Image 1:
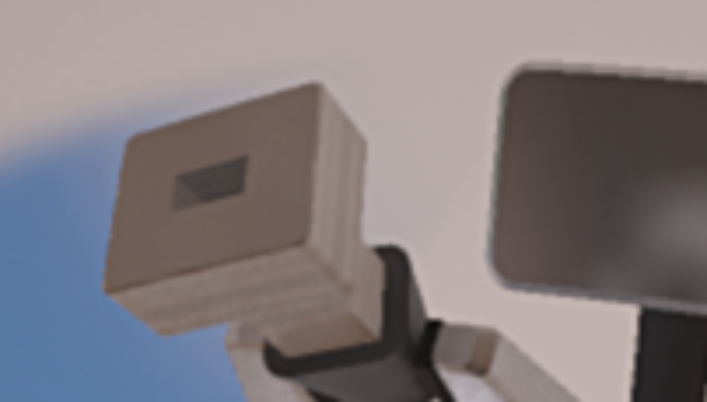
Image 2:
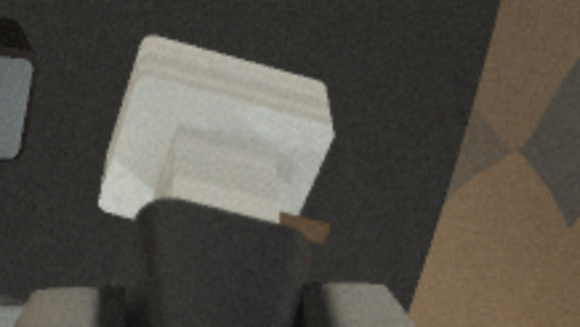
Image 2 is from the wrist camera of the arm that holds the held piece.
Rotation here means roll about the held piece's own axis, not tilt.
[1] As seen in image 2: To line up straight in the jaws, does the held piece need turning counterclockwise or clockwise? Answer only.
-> counterclockwise
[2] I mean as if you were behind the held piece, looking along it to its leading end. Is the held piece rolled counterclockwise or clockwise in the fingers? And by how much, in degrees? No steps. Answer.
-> clockwise, 14.7°
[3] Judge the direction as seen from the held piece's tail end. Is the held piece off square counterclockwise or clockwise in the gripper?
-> clockwise
